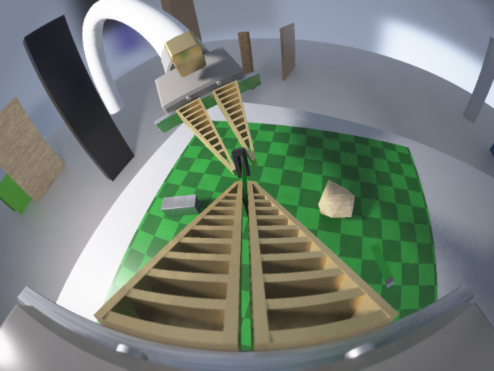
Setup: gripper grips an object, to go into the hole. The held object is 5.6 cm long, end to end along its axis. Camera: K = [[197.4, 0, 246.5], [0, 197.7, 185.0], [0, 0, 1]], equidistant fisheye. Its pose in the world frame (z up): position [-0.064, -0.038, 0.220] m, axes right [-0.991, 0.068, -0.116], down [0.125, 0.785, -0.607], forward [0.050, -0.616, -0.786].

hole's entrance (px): (240, 165)
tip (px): (243, 163)
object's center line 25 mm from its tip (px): (244, 179)
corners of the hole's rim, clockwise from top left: (237, 157), (239, 156), (244, 173), (241, 174)
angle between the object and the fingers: 7 degrees
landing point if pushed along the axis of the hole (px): (244, 162)
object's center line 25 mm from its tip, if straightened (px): (242, 171)

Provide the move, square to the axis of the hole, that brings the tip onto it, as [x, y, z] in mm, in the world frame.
[2.8, 1.1, -1.5]

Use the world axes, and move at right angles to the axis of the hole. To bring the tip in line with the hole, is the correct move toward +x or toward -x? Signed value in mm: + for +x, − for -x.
2.8

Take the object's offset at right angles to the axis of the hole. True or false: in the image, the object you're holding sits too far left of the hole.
False

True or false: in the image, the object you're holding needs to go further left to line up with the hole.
True

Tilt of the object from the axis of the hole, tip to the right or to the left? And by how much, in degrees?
left, 2 degrees

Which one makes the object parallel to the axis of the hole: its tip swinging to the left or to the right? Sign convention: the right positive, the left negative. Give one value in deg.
2

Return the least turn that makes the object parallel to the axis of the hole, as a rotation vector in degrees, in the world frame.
[12, 0, -1]

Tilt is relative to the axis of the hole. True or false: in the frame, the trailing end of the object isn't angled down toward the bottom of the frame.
False

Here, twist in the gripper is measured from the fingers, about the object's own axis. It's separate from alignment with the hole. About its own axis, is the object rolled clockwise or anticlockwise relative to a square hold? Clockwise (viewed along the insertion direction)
anticlockwise
